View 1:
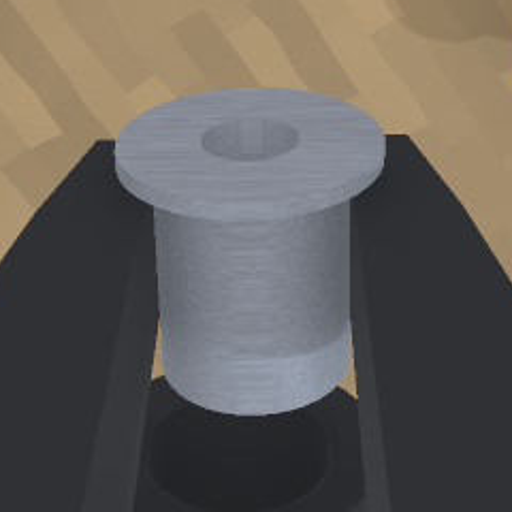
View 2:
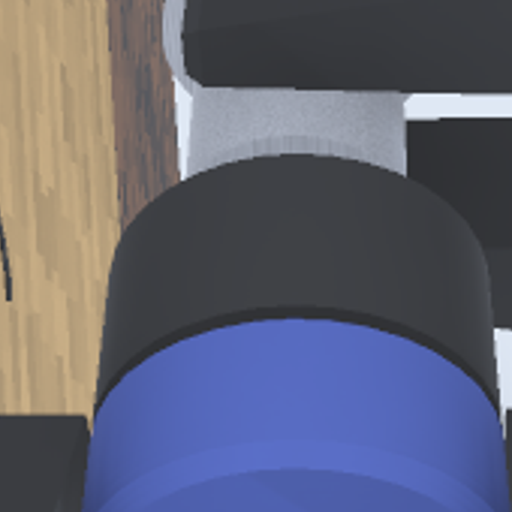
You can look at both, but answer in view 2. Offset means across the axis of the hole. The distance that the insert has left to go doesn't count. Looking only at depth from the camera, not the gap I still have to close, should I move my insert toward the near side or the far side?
Toward the near side.

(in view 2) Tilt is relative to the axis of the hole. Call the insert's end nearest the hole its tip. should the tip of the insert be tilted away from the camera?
no

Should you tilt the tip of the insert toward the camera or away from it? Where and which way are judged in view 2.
toward
